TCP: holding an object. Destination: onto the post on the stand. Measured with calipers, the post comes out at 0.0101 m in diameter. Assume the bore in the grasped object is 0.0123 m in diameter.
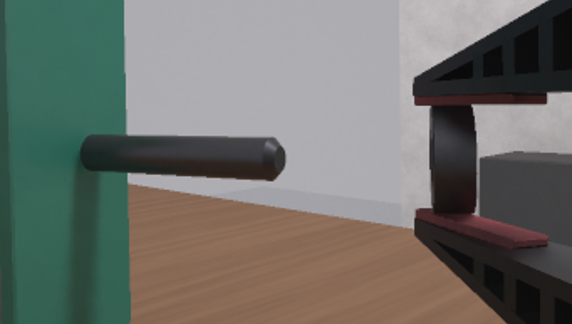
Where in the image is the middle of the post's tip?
(280, 159)

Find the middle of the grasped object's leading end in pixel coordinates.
(431, 158)

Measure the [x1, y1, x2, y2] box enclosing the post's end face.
[274, 146, 286, 172]

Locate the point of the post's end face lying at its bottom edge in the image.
(279, 172)

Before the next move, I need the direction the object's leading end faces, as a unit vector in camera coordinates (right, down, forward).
[-0.97, 0.02, 0.25]

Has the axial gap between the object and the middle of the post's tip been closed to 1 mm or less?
no

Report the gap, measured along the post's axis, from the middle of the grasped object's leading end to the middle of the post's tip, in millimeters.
33.3 mm

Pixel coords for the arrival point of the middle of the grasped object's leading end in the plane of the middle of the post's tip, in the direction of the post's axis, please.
(284, 154)

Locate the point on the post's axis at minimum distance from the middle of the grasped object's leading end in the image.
(428, 164)

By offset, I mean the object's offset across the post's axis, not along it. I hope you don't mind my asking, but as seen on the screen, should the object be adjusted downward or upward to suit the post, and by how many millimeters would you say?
Downward, 1.2 mm

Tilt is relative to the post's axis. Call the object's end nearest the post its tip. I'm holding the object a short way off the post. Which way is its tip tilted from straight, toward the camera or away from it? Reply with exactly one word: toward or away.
toward

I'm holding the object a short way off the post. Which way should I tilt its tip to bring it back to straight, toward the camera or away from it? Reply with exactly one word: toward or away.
away

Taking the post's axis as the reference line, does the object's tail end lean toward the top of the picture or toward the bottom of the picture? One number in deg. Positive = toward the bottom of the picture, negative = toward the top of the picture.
-2
